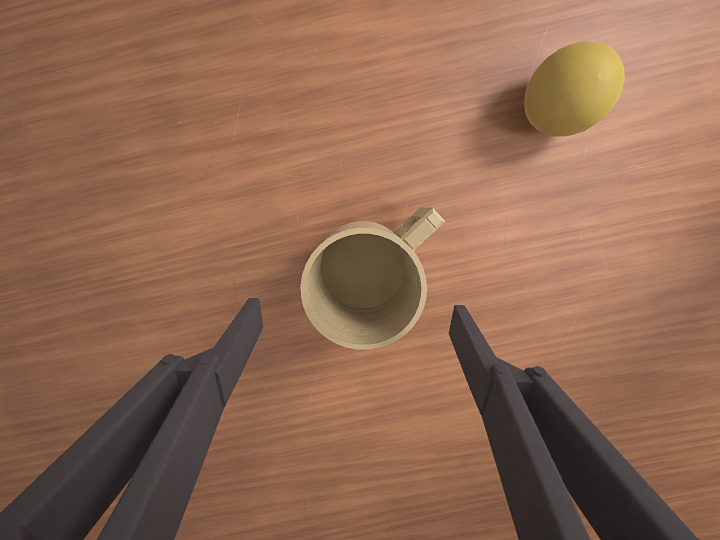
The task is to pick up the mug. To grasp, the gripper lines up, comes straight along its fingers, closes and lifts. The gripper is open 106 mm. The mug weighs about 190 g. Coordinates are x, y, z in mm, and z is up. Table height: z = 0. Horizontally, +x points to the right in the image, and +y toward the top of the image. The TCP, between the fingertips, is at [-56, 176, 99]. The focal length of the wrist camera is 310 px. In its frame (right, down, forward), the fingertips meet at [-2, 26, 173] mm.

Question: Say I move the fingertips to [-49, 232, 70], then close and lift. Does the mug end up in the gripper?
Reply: No.

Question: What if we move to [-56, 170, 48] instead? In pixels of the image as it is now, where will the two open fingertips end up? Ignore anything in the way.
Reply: [284, 297] and [430, 302]

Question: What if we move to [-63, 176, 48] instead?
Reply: [274, 288] and [421, 293]
